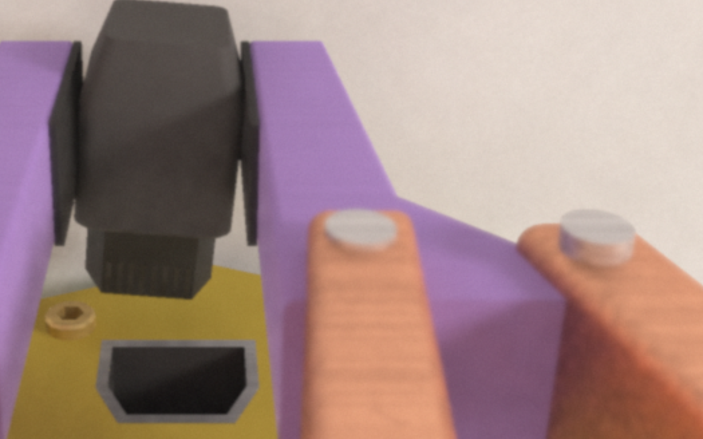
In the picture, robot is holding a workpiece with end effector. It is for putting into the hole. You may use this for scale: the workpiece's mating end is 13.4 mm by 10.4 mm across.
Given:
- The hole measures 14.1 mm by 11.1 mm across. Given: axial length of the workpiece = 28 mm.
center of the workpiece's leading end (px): (148, 269)
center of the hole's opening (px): (177, 379)
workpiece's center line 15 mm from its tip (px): (159, 144)
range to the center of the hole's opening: 11.6 cm
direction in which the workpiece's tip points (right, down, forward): [-0.09, 0.91, 0.39]
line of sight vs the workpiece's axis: 57°

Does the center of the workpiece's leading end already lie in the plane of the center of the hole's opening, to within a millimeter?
no
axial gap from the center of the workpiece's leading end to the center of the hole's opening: 7.6 mm
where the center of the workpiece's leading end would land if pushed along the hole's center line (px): (149, 330)
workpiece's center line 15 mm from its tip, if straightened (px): (145, 142)

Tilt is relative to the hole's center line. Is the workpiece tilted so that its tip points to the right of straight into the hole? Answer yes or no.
no

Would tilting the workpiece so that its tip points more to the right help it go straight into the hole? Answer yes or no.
yes

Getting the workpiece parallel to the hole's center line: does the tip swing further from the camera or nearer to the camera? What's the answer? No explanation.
nearer

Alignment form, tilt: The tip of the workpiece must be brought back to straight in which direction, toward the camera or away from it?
The tip must be brought back 2° toward the camera.

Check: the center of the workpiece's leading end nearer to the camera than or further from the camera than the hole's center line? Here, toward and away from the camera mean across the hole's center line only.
further

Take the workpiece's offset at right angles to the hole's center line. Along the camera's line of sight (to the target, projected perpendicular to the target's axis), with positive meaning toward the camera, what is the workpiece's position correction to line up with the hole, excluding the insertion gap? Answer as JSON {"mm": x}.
{"mm": 8.7}
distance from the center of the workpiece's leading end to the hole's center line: 9.2 mm
